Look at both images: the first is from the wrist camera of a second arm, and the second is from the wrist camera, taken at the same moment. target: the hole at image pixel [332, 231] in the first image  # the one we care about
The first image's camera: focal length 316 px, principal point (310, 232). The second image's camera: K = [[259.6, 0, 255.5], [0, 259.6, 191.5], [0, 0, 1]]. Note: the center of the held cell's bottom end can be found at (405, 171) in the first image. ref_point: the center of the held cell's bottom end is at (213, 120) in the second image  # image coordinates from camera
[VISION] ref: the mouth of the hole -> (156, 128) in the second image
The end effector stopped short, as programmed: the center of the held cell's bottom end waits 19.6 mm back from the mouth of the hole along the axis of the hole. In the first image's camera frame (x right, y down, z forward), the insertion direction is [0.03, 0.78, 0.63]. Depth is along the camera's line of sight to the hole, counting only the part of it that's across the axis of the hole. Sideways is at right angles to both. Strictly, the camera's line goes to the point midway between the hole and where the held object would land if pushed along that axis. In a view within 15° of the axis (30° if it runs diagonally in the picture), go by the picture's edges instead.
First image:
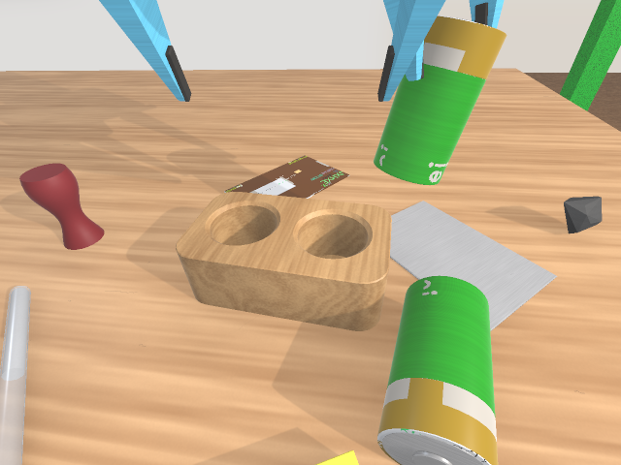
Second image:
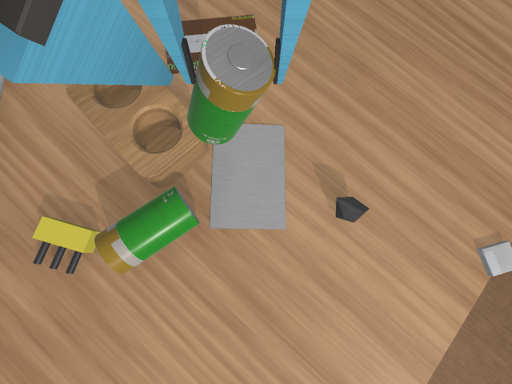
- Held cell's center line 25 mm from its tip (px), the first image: (426, 119)
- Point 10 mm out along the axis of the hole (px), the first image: (332, 214)
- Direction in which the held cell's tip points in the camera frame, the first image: [-0.21, 0.84, 0.51]
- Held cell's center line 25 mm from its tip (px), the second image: (222, 100)
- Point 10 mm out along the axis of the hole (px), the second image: (151, 121)
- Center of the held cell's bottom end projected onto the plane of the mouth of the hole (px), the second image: (216, 133)
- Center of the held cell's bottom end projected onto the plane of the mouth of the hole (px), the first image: (399, 204)
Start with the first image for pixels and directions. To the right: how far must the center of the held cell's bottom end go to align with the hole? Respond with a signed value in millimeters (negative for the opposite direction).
-31.6
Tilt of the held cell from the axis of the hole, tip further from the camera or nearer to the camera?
Nearer
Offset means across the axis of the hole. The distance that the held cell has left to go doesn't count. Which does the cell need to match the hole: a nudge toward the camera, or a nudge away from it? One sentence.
It needs a nudge toward the camera.
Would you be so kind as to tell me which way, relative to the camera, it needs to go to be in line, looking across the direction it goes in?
Toward the camera
